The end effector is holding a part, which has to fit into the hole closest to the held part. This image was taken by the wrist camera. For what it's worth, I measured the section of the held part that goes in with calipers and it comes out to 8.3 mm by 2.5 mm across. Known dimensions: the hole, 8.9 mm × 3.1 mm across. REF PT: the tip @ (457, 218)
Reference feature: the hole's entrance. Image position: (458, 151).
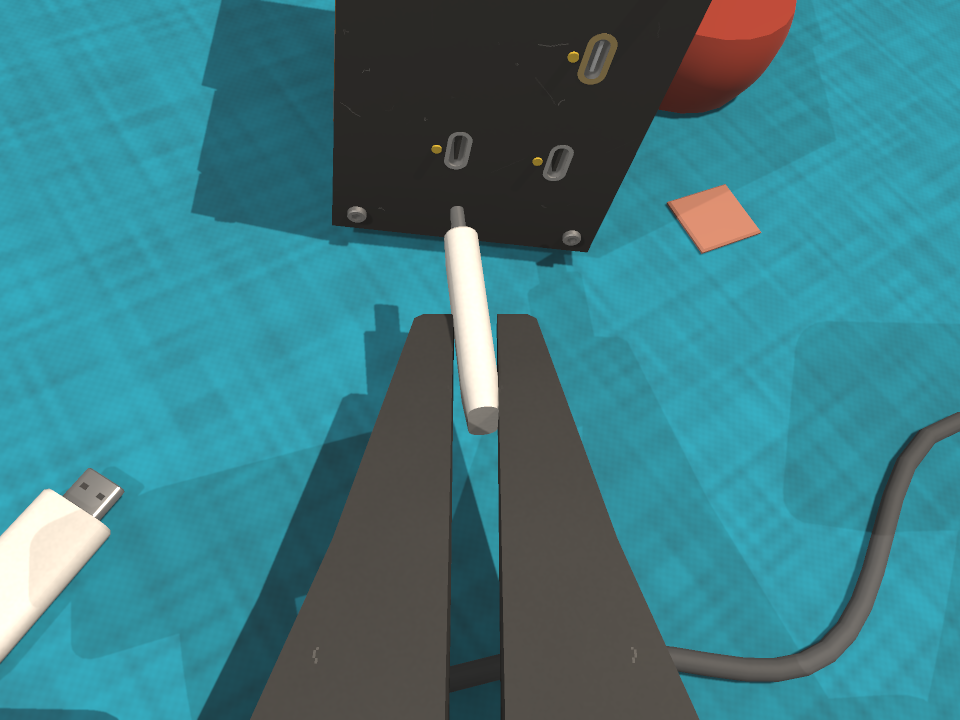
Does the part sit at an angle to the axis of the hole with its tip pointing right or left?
left
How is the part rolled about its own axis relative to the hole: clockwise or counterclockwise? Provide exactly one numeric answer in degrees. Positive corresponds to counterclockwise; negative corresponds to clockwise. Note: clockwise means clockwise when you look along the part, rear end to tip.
+10
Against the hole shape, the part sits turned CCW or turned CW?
CCW
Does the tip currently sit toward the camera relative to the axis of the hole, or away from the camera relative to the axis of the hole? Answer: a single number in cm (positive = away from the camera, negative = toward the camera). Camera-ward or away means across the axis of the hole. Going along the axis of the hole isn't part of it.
0.00
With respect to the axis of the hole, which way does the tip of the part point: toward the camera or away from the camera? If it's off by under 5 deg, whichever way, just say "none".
none
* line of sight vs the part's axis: 53 deg
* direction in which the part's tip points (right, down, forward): [-0.12, -0.88, 0.45]
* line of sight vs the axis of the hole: 46 deg
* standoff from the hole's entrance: 1.72 cm
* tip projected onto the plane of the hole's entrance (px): (458, 151)
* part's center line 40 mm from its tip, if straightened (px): (454, 407)
